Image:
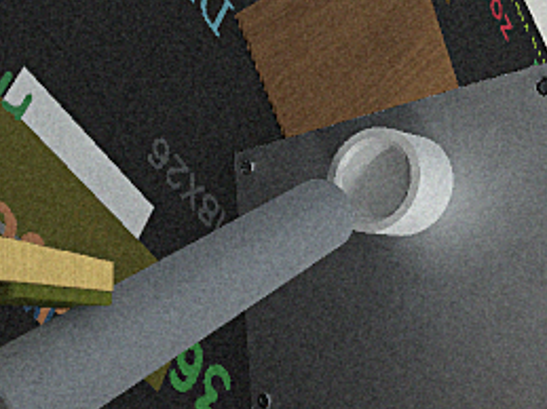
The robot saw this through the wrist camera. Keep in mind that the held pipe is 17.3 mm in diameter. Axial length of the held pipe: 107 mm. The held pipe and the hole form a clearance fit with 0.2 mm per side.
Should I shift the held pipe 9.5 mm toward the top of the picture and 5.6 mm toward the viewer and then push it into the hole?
Not yet. Tilt the held pipe's back end 20° toward the top of the picture and 8° away from the viewer, pivoting on its tip. Then make that move, and push it straight in.
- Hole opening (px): (371, 180)
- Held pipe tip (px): (320, 214)
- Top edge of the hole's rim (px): (379, 142)
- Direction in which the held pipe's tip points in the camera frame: [0.65, -0.40, 0.65]

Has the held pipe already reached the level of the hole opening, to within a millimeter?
No
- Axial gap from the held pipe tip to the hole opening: 9.8 mm
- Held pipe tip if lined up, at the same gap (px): (348, 176)
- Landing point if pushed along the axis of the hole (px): (343, 217)
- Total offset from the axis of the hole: 11.1 mm
